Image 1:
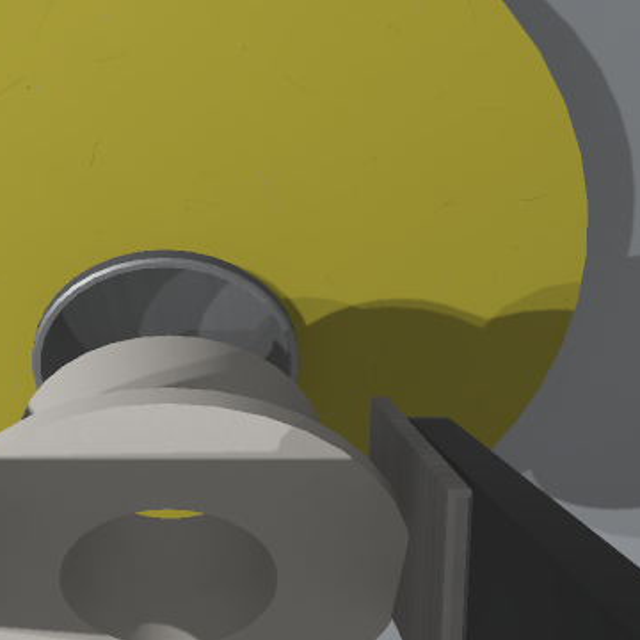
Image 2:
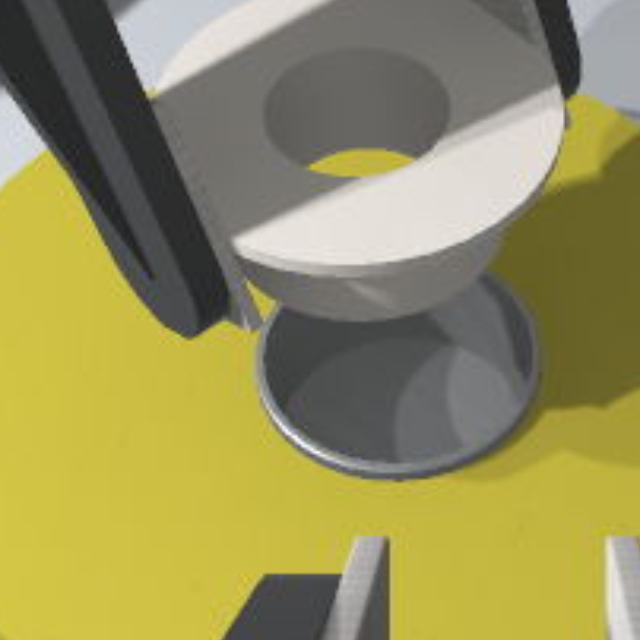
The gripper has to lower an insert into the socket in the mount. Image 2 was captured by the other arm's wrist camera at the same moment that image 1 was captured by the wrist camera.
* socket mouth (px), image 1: (165, 372)
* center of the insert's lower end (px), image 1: (170, 455)
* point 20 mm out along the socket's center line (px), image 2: (392, 252)
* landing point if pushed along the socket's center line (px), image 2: (374, 322)
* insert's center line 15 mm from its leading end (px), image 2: (358, 123)
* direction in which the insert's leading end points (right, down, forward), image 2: [-0.02, 0.63, 0.77]
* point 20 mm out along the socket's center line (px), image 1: (163, 478)
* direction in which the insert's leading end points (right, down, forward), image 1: [0.00, -0.56, 0.83]
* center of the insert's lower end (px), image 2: (365, 210)
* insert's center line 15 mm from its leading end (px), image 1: (168, 564)
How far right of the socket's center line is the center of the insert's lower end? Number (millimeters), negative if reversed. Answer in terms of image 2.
-3
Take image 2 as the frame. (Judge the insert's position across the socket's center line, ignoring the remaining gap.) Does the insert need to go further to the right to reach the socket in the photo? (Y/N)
Y
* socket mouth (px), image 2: (398, 351)
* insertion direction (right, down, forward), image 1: [0.00, -0.56, 0.83]
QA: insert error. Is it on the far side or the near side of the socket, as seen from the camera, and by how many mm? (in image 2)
Far side, 5 mm
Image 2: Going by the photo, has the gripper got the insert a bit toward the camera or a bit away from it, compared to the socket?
A bit away from the camera, 5 mm.
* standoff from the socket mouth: 22 mm
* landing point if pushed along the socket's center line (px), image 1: (171, 338)
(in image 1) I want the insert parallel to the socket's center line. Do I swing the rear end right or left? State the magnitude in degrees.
0°
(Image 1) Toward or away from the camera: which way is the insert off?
Toward the camera
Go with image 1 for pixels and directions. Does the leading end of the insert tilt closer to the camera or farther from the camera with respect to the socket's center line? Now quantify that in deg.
0°
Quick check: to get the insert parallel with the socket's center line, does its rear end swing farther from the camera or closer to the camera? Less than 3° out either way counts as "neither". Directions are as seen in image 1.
neither
